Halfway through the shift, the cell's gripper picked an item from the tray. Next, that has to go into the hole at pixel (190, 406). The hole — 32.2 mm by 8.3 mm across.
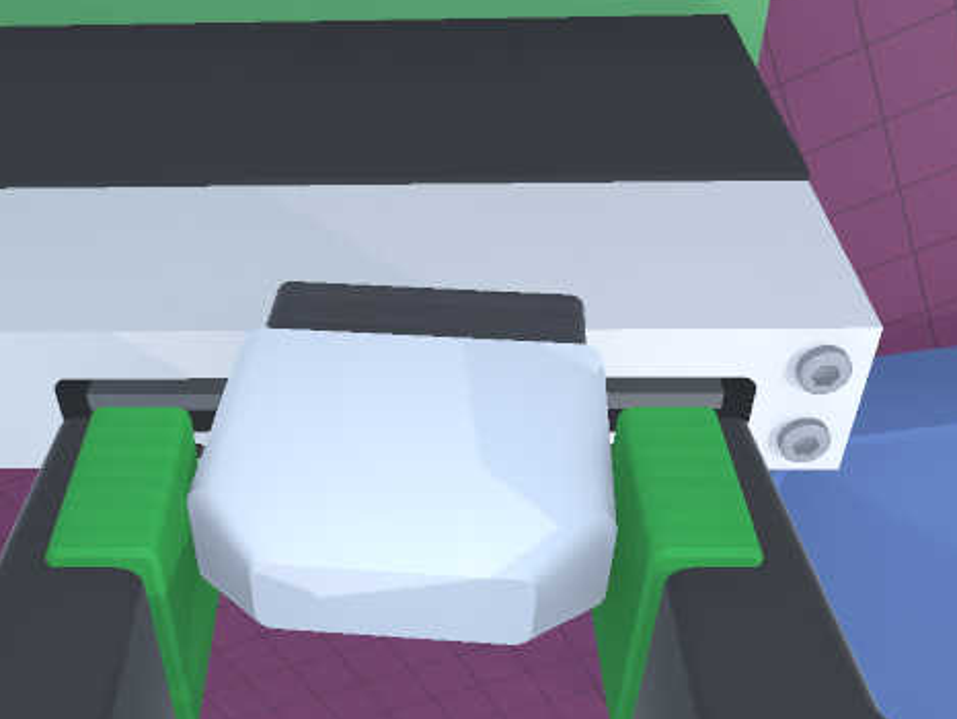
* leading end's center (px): (429, 318)
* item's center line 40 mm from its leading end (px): (392, 603)
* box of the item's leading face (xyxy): [276, 279, 586, 357]
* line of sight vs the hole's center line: 40°
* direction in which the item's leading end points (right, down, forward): [0.09, -0.67, 0.74]
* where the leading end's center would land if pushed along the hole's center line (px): (430, 282)
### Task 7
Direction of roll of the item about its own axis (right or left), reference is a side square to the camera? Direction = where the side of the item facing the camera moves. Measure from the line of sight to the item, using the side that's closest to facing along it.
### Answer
left
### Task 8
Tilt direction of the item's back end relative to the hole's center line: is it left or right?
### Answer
left
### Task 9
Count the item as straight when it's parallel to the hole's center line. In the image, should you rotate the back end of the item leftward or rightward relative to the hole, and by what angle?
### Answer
Rightward, 3°
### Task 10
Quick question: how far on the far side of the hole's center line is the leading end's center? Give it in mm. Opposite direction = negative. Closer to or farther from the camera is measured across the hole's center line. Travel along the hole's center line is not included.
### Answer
-23.1
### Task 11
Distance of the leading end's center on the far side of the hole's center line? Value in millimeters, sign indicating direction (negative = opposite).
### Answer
-23.1
